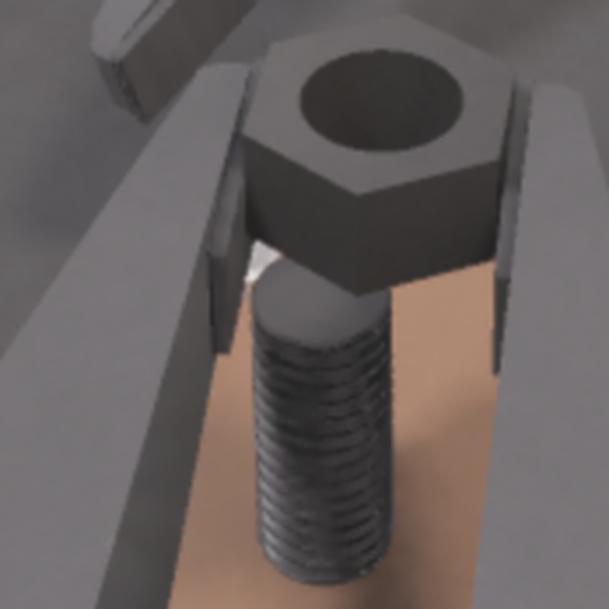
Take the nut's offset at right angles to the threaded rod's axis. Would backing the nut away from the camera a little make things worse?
No
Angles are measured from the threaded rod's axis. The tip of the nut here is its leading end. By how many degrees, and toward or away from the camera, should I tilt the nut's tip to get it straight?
2 degrees, away from the camera.
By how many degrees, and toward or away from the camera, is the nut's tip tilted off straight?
2 degrees, toward the camera.
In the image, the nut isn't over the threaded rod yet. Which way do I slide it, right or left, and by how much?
Left, 3.2 mm
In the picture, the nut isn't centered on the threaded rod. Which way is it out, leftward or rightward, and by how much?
Rightward, 3.2 mm
